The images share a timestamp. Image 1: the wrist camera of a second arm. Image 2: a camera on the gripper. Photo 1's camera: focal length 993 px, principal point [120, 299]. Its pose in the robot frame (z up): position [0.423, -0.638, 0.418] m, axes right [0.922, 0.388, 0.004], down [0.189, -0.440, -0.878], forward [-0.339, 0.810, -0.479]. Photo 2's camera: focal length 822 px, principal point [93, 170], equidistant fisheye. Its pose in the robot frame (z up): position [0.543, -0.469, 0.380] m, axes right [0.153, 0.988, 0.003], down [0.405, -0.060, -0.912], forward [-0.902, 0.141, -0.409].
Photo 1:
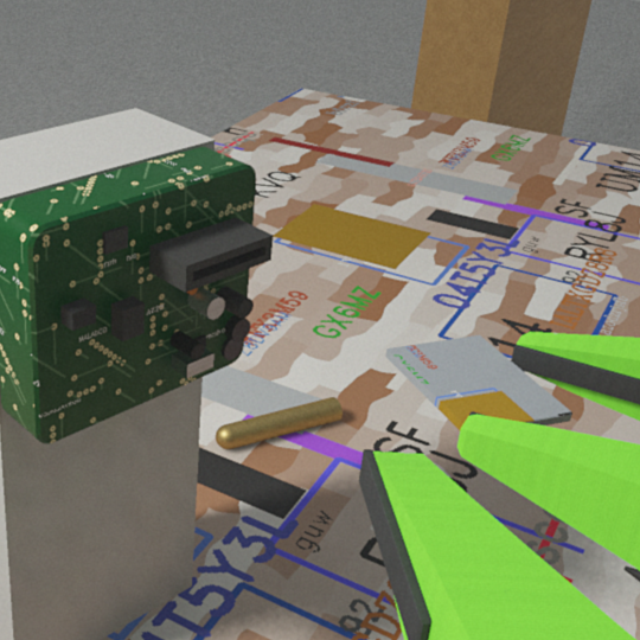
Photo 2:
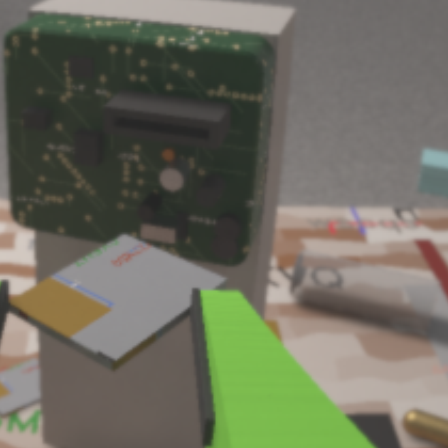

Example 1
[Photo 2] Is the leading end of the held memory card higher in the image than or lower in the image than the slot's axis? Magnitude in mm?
Lower, 6.8 mm

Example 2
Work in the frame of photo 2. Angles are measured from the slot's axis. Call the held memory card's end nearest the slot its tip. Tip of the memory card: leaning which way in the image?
Right

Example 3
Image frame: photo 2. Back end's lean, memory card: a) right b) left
b

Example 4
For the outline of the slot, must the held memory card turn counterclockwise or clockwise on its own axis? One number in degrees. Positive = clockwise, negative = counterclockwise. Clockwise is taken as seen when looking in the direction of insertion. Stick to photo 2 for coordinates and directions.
-1
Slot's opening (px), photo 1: [230, 263]
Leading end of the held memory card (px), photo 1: [432, 345]
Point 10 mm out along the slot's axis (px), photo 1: [259, 277]
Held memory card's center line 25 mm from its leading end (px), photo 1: [500, 406]
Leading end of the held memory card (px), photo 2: [174, 260]
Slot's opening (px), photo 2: [159, 127]
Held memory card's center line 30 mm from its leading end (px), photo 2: [65, 330]
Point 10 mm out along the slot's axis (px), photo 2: [147, 142]
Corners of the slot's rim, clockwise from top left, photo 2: [112, 116], [209, 129], [208, 139], [112, 126]
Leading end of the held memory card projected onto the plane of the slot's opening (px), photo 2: [229, 164]
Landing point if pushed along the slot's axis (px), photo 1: [278, 268]
